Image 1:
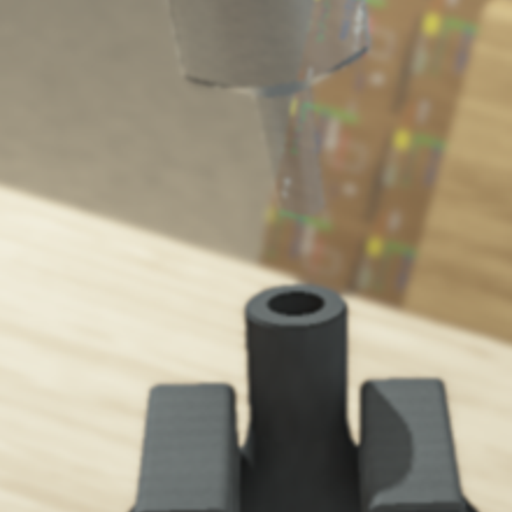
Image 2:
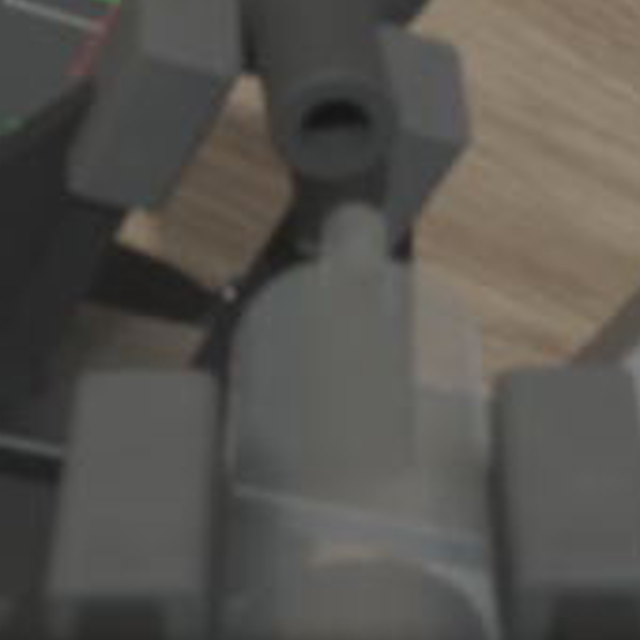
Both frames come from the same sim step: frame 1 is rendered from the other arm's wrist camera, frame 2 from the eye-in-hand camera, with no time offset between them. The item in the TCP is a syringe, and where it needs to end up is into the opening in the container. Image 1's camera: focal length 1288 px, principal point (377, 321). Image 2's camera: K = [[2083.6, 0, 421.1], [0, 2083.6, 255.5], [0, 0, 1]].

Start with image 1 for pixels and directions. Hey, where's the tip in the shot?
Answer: (301, 210)

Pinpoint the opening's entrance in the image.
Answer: (296, 303)

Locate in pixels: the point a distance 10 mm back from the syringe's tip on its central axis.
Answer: (285, 113)

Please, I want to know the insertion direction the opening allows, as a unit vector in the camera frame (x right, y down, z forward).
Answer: [-0.01, 0.90, 0.44]

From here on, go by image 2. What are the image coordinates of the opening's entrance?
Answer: (335, 129)

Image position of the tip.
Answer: (355, 227)

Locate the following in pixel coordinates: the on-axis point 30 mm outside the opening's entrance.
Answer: (391, 369)

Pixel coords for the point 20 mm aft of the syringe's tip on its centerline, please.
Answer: (357, 392)

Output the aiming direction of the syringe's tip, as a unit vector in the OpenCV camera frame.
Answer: [-0.03, -0.60, 0.80]

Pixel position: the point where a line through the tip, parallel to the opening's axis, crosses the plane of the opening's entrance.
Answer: (336, 147)

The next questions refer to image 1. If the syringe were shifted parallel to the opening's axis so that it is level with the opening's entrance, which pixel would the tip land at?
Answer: (303, 310)

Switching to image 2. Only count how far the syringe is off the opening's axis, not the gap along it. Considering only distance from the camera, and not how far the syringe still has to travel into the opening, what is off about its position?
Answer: It is too far from the camera

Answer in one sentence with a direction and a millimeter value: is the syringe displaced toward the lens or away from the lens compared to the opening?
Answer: It is displaced 1.8 mm away from the lens.

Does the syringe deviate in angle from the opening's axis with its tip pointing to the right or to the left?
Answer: right

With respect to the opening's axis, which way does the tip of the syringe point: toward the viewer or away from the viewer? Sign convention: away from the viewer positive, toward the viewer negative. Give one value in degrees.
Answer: 3

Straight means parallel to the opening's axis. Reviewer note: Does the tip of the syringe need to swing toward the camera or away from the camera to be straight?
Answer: The tip needs to swing 3° toward the camera.
